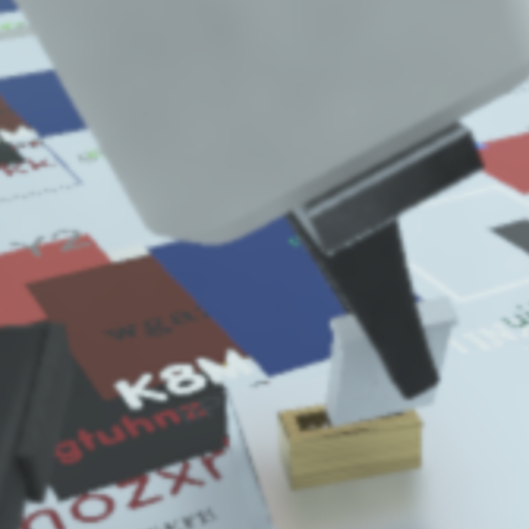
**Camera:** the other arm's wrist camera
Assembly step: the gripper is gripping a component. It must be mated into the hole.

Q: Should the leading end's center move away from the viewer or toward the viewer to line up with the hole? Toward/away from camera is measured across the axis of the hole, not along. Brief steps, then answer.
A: Leading end at (379, 406), hole at (349, 414)
Gap along the axis ≈ 4.0 mm
Pushed straight in, it lands at (379, 423)
Its miss has a component of 9.0 px toward the viewer
Scale that way ≈ 2.9 px/mm
Offset = 9.0 / 2.9 = 3.1 mm
Final answer: away
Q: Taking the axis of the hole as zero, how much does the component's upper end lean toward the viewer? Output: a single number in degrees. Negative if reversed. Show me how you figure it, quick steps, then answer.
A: If it were straight, the component would be seen about 56° from end-on
It's seen about 36° from end-on
Its upper end leans 56 - 36 = 20° toward the viewer, so its leading end points away from the viewer
Final answer: 20
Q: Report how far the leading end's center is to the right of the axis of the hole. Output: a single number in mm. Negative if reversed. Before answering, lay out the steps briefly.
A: Leading end at (379, 406), hole at (349, 414)
Gap along the axis ≈ 4.0 mm
Pushed straight in, it lands at (379, 423)
Its miss has a component of 29.9 px to the right
Scale that way ≈ 5.1 px/mm
Offset = 29.9 / 5.1 = 5.9 mm
Final answer: 5.9
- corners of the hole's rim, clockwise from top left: (293, 415), (396, 398), (405, 414), (300, 431)
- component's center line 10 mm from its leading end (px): (385, 375)
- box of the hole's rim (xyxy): [293, 398, 405, 431]
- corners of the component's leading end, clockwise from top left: (324, 407), (423, 385), (433, 405), (332, 428)
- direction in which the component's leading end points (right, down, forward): [-0.08, 0.67, 0.74]
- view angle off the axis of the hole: 56°
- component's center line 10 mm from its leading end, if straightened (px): (379, 362)
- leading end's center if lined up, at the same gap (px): (349, 397)
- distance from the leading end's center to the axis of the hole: 6.6 mm
